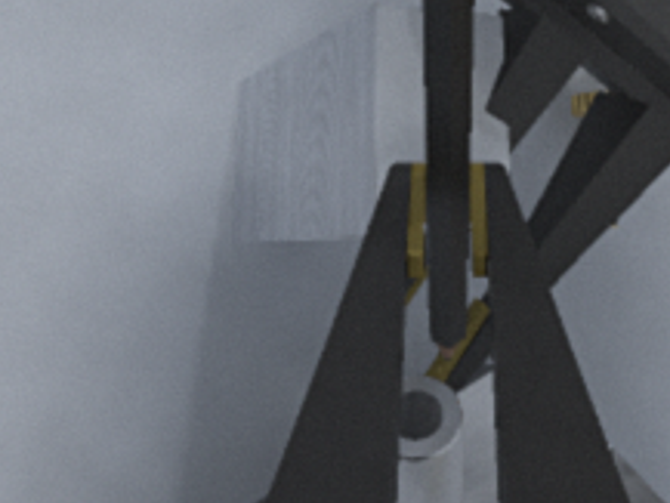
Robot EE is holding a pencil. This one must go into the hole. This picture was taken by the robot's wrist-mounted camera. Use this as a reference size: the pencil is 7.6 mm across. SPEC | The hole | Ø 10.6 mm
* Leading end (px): (447, 359)
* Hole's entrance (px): (415, 414)
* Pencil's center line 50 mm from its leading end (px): (447, 194)
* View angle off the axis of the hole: 38 degrees

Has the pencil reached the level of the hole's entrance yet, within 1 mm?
No
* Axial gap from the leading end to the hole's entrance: 10.4 mm
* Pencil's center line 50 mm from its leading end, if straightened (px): (447, 143)
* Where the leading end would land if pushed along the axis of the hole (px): (447, 398)

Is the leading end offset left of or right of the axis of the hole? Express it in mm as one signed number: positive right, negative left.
6.1

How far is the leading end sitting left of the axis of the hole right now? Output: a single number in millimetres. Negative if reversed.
-6.1

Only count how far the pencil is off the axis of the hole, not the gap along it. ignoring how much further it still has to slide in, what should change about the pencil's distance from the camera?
make it closer

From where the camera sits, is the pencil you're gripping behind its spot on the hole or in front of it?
Behind

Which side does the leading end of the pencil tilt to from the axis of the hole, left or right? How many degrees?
0 degrees

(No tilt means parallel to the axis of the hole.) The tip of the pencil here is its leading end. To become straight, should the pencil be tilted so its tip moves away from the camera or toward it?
It should be tilted so its tip moves toward the camera.

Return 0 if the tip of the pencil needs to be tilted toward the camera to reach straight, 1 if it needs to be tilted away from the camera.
0
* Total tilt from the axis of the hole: 13 degrees
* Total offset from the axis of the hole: 6.9 mm
